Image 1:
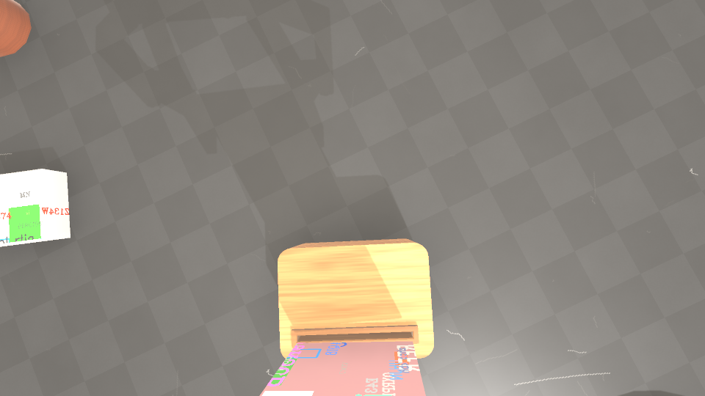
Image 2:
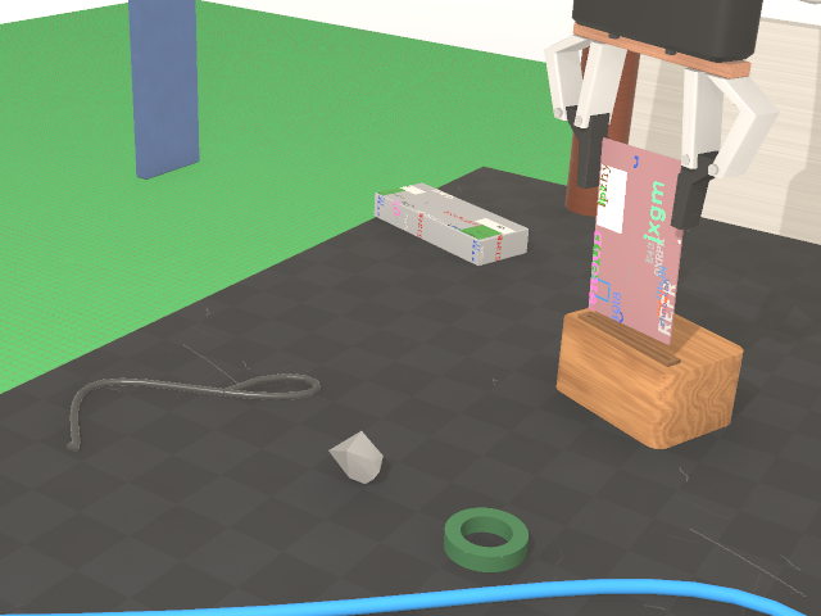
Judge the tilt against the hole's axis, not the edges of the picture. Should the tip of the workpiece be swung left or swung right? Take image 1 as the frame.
It should be swung left.

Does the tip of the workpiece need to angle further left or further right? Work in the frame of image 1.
Further left

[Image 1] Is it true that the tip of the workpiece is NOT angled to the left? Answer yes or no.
yes

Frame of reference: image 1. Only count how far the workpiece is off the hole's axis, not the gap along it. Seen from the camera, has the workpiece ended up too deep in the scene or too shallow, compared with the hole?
Too deep

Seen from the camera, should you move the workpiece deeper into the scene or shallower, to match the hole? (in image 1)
Shallower

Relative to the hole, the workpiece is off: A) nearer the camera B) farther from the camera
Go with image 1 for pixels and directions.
B
